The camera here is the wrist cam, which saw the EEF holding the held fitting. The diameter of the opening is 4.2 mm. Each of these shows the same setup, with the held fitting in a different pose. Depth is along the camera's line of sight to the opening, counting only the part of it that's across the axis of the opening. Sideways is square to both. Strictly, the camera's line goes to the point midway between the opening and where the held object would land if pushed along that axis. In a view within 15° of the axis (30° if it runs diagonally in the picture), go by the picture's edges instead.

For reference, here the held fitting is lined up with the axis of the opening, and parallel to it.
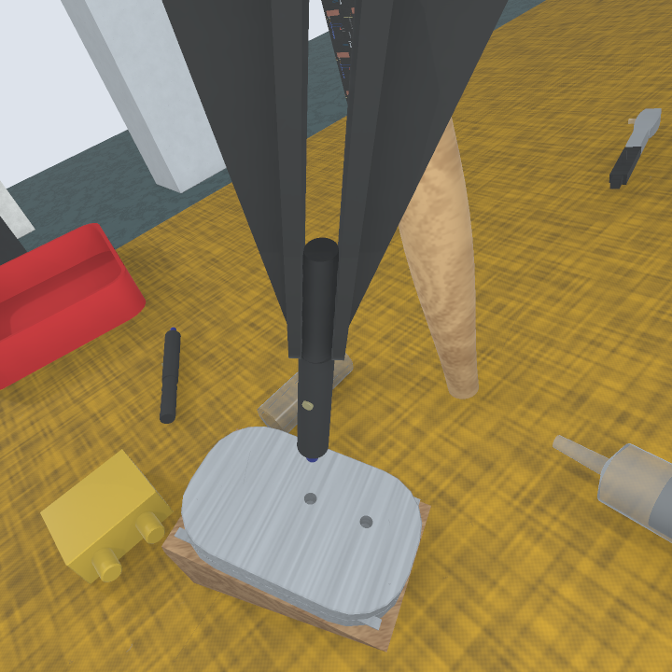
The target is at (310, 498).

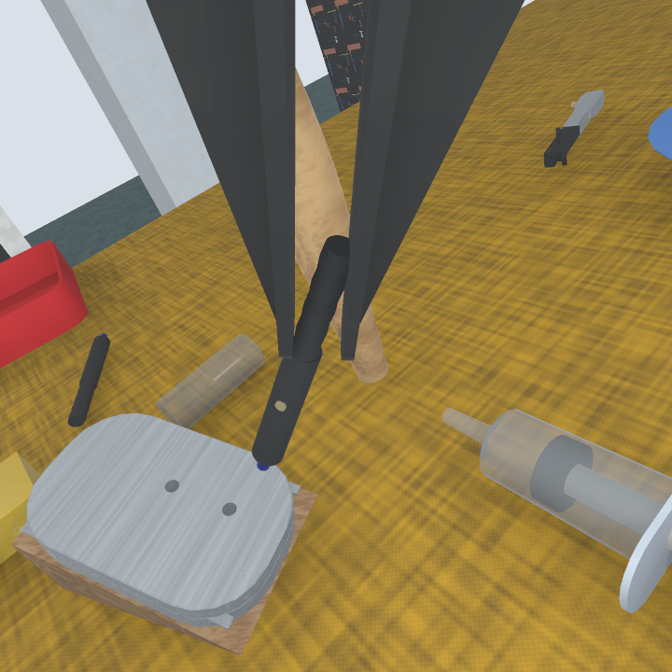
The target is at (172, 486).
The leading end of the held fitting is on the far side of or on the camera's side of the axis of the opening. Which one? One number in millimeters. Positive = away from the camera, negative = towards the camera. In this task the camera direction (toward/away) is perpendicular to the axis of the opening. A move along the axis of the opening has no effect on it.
-11

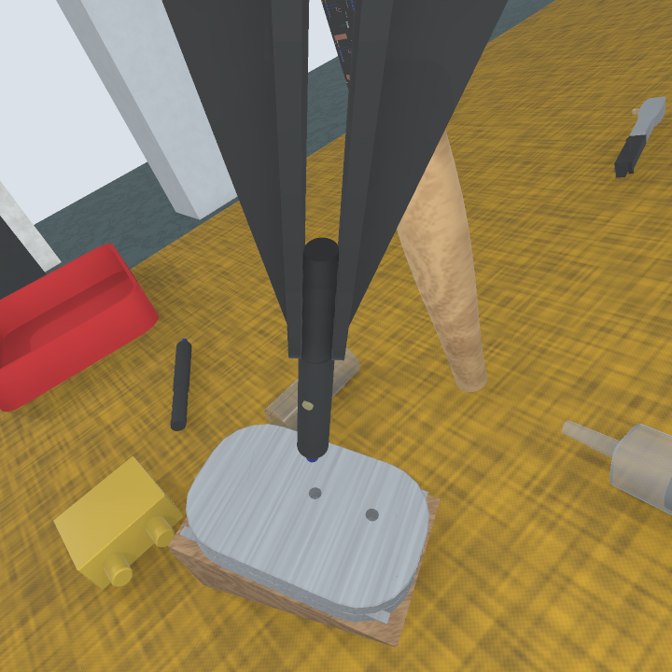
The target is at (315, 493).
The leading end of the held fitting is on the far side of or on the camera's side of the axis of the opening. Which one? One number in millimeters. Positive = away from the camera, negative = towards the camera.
-1
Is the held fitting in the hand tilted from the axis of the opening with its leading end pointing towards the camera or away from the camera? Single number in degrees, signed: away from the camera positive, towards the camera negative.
2

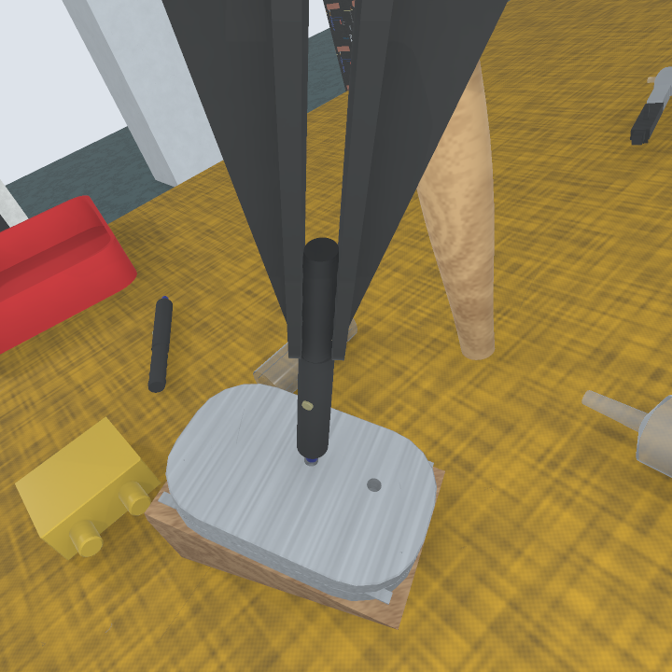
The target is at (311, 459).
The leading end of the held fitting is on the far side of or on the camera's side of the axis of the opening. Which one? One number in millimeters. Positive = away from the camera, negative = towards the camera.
0
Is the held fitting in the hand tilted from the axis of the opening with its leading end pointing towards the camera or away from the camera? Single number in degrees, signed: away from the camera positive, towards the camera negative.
0

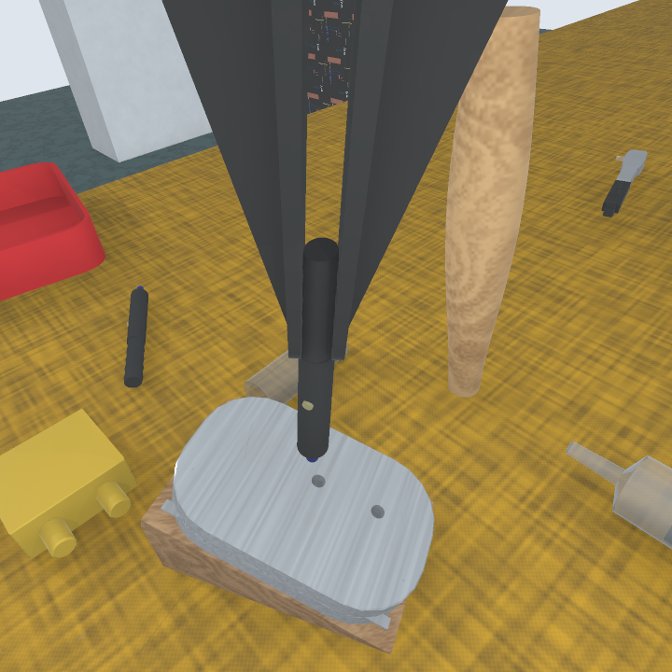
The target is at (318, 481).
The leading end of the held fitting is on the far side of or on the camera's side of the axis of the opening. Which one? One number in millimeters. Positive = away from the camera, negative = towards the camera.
2
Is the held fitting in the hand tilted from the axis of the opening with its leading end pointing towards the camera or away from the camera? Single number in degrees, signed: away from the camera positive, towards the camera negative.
5

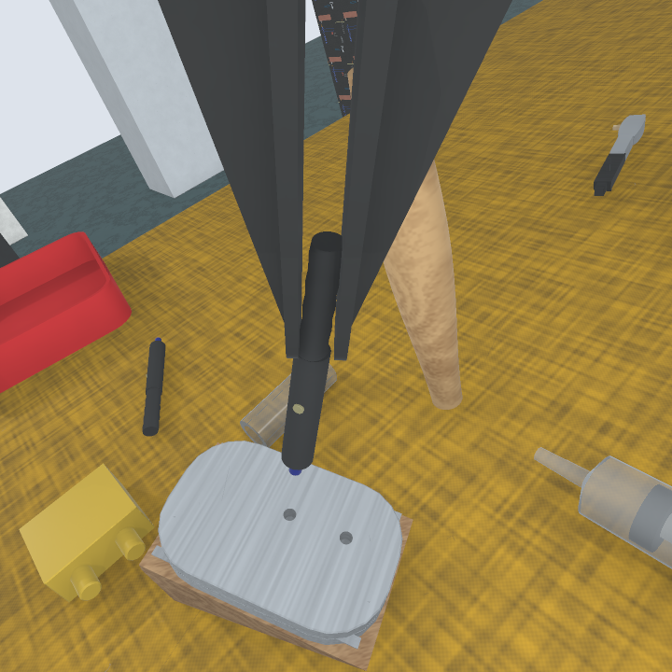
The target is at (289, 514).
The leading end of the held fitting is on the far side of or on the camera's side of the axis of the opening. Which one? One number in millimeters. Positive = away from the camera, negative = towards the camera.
0
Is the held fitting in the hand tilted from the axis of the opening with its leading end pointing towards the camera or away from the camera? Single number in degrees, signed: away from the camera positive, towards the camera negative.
-5

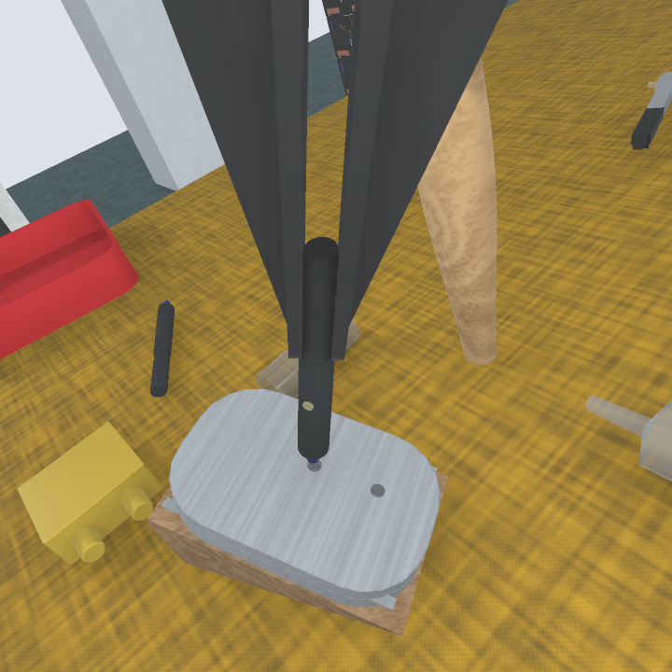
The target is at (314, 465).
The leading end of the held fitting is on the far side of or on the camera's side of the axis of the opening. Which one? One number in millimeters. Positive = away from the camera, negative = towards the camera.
1
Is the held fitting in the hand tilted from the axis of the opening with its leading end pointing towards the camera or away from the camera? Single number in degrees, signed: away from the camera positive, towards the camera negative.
0

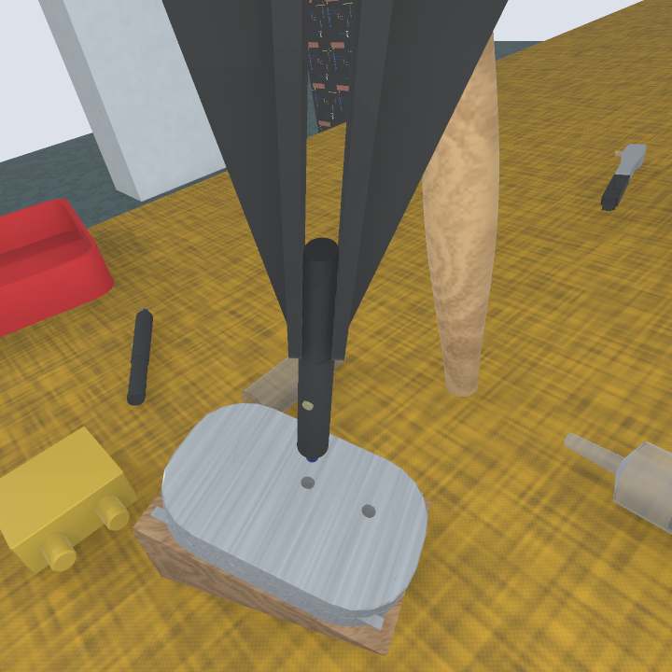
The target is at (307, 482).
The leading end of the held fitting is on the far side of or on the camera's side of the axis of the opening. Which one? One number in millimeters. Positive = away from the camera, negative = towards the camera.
4
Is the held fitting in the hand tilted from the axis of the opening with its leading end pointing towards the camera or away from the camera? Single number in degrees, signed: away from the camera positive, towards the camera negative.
5
